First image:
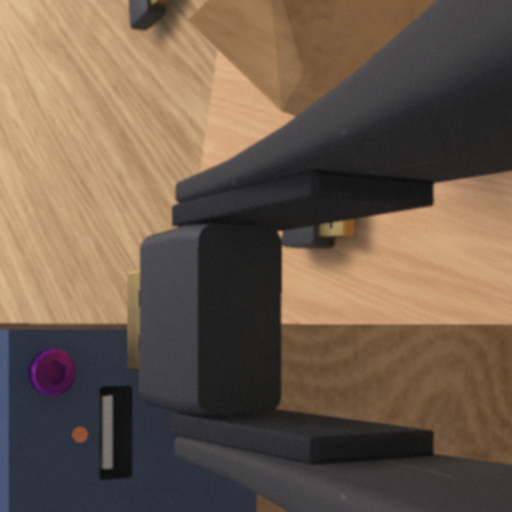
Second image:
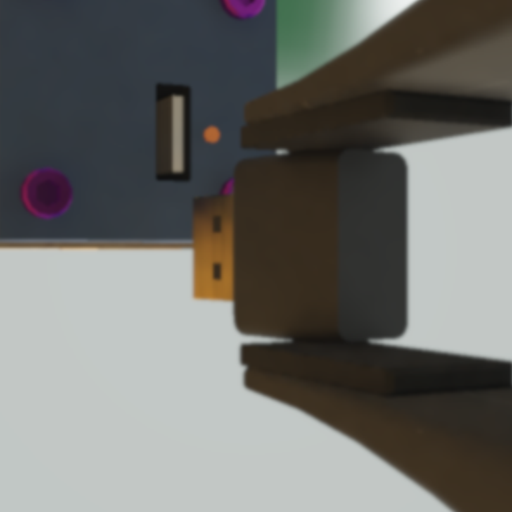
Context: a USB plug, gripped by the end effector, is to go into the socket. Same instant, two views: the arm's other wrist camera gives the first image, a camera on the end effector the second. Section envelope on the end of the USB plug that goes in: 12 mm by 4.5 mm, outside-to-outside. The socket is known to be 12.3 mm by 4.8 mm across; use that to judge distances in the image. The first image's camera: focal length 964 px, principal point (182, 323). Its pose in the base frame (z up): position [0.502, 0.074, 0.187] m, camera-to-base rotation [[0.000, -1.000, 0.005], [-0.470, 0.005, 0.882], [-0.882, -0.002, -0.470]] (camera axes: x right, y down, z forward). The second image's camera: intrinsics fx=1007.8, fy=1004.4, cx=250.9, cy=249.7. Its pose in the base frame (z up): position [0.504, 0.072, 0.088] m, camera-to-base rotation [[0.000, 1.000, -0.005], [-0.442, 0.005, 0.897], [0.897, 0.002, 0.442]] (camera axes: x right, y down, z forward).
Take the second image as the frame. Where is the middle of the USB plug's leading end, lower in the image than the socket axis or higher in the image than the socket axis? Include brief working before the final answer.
Tip at (207, 248), socket at (173, 132)
Gap along the axis ≈ 9.6 mm
Pushed straight in, it lands at (177, 248)
Its miss has a component of 115.3 px down in the image
Scale that way ≈ 7.9 px/mm
Offset = 115.3 / 7.9 = 14.6 mm
Answer: lower
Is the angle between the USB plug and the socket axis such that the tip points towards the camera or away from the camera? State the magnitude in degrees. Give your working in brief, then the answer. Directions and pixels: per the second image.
Tip at (207, 248)
20 mm back along its center line: (311, 246)
If it were straight, that would be at (288, 247)
The difference has a component of 23.6 px away from the camera
At about 8.71 px/mm, that's 23.6 / 8.71 = 2.7 mm
Its rear end leans asin(2.7 / 20) = 8° that way, so its tip points towards the camera
Answer: towards, 8°
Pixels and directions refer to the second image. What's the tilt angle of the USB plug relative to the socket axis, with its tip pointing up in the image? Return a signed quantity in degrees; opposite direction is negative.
1
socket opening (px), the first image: (116, 432)
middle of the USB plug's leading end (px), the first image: (144, 320)
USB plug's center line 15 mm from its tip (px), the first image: (186, 320)
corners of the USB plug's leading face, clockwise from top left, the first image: (126, 271), (161, 272), (161, 369), (126, 369)
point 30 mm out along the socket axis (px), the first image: (233, 459)
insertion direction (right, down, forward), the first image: [-0.47, 0.00, 0.88]
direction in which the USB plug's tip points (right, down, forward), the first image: [-0.34, 0.00, 0.94]
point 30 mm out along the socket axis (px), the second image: (285, 99)
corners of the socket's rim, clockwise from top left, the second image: (155, 82), (191, 85), (191, 182), (155, 180)
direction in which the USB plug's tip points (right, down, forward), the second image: [-0.56, 0.01, 0.83]
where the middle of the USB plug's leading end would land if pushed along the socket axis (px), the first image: (112, 321)
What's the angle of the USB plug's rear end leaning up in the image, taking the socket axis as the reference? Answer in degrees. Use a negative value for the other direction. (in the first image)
-1
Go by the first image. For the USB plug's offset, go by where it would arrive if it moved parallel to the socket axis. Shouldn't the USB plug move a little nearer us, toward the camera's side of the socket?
No
